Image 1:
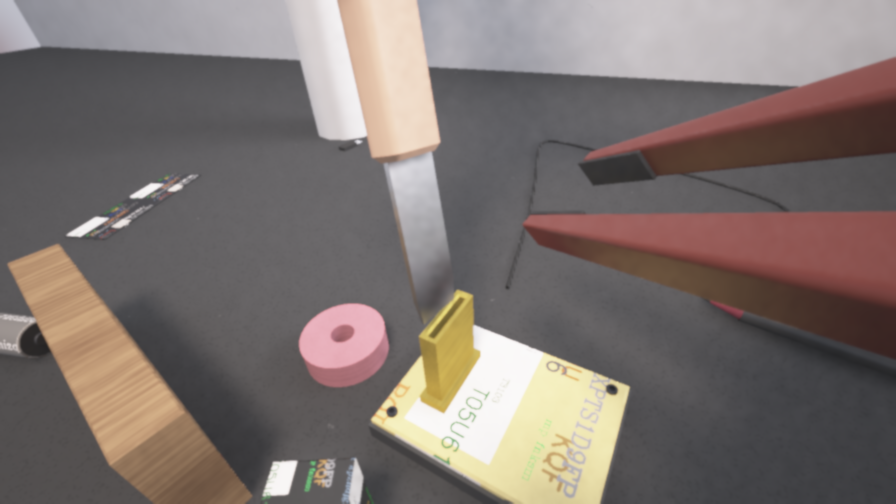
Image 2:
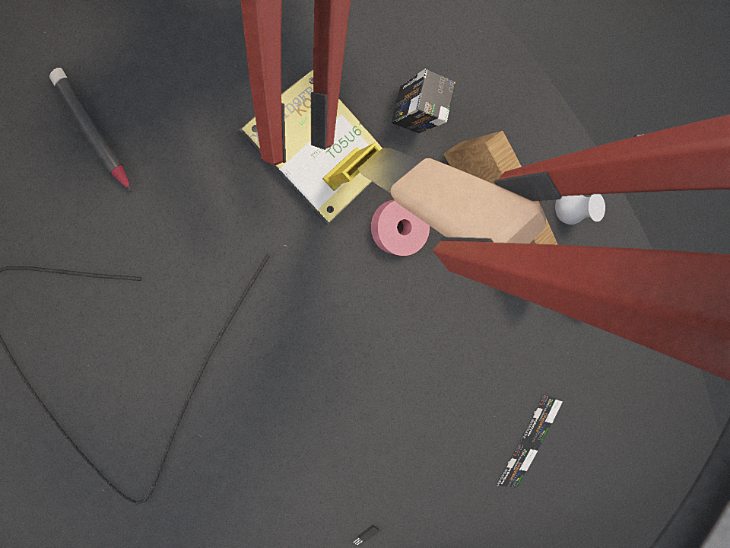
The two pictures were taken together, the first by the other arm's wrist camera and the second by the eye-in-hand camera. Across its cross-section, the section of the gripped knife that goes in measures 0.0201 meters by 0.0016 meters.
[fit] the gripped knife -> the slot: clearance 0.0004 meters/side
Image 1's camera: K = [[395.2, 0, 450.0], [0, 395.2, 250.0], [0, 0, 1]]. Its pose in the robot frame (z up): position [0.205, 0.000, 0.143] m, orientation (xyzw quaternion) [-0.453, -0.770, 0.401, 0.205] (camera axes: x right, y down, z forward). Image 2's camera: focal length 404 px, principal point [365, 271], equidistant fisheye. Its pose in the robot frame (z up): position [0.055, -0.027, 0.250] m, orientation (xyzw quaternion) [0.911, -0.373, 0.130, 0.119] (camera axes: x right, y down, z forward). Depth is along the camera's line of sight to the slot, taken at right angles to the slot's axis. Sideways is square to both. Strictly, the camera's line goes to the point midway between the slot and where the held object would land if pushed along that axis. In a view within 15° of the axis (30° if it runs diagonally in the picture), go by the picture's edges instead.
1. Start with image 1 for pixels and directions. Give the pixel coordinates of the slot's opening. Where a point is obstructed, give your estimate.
[447, 314]

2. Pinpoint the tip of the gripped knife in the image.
[438, 310]

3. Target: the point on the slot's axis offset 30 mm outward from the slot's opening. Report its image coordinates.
[441, 242]

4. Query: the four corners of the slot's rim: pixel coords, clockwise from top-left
[459, 294], [465, 297], [433, 337], [427, 334]

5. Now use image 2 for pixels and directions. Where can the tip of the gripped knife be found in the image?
[370, 158]

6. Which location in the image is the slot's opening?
[362, 161]

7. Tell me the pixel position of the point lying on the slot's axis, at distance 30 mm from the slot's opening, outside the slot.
[383, 152]

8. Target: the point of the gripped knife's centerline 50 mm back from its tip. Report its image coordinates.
[412, 180]

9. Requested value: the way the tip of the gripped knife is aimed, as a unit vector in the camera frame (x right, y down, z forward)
[-0.34, -0.42, 0.84]

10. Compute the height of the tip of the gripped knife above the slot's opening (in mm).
4 mm

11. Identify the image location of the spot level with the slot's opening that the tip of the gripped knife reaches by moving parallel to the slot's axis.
[368, 159]

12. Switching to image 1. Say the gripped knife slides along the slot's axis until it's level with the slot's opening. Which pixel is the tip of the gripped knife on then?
[439, 319]

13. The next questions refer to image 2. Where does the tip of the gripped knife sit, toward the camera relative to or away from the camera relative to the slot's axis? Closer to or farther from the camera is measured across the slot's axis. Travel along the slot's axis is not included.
Away

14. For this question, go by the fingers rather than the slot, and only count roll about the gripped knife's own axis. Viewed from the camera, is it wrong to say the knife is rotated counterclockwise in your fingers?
No

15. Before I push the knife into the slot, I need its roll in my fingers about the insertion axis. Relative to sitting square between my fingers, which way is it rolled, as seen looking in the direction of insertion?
Counterclockwise

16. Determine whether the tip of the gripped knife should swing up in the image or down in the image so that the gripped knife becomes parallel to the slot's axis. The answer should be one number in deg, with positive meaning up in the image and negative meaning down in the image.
-17
